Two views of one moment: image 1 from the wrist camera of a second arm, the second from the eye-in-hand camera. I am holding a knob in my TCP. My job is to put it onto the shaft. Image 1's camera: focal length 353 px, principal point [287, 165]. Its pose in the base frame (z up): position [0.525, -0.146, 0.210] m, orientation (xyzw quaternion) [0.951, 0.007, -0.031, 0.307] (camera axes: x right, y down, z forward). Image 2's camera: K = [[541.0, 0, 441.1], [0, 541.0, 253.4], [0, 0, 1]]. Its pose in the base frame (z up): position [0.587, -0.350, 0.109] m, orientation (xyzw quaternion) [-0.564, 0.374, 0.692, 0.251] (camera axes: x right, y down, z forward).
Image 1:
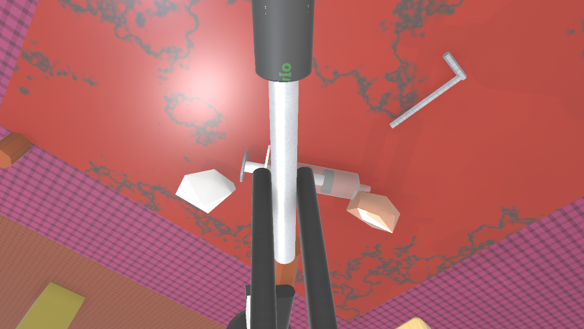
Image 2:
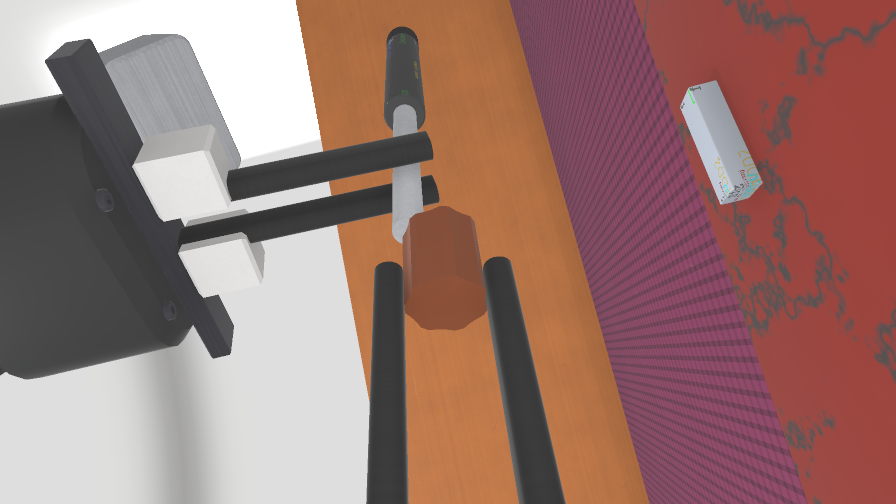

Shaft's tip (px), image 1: [284, 255]
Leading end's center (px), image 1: [280, 242]
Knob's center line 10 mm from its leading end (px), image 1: [277, 260]
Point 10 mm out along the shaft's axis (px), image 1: [284, 273]
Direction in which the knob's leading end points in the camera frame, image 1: [0.12, -0.82, -0.56]
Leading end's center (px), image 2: [439, 234]
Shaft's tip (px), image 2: [408, 231]
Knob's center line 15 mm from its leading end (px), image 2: [444, 281]
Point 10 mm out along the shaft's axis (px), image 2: [409, 257]
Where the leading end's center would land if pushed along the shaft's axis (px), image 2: [439, 231]
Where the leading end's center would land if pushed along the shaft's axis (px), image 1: [280, 240]
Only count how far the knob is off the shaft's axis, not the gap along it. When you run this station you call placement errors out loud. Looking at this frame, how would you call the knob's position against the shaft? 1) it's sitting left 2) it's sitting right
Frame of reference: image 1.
1
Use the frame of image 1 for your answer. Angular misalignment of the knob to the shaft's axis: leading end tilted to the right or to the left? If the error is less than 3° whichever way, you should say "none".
Right
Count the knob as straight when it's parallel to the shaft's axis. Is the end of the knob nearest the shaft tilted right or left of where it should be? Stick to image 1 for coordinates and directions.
right
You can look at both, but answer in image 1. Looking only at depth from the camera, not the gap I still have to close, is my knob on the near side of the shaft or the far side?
It's on the far side.
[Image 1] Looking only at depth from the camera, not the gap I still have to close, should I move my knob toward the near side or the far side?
Toward the near side.
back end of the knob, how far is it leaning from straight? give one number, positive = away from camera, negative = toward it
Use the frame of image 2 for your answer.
+7°
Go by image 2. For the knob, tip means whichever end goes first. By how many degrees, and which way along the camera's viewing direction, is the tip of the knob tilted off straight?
7° toward the camera
